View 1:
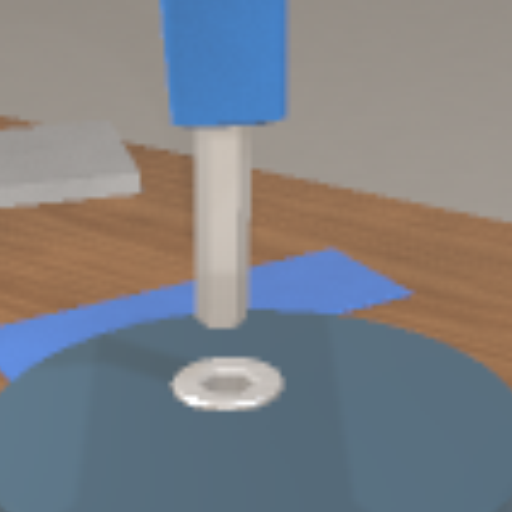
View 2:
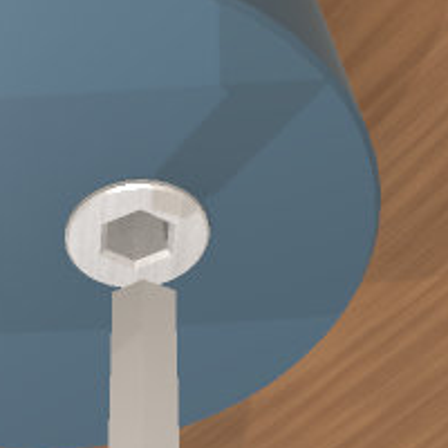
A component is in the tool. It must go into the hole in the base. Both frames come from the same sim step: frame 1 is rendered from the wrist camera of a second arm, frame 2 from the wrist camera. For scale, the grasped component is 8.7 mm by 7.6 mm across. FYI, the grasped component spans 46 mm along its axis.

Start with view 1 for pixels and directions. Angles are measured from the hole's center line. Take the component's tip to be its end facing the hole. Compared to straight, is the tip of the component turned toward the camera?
No
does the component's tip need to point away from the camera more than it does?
no
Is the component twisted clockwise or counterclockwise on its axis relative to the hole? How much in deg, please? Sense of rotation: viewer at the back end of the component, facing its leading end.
7° counterclockwise
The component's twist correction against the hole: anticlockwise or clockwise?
The twist correction is clockwise.
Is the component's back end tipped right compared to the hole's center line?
Yes
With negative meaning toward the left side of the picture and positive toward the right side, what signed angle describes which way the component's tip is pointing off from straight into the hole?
-2°
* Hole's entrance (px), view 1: [227, 379]
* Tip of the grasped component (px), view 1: [221, 319]
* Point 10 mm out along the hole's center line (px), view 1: [226, 326]
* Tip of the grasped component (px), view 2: [144, 299]
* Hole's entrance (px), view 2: [137, 240]
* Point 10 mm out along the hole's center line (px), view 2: [143, 296]
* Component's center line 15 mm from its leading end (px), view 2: [144, 400]
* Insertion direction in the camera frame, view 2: [-0.06, -0.65, 0.75]
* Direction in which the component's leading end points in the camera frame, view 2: [0.02, -0.69, 0.73]
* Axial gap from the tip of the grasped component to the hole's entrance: 11.2 mm
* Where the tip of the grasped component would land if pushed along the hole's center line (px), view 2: [138, 235]
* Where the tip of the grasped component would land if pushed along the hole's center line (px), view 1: [222, 379]
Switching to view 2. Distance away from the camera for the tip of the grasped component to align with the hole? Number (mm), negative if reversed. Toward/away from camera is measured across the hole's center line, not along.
+0.8
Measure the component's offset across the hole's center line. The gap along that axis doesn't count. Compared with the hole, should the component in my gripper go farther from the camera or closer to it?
It should go farther from the camera.
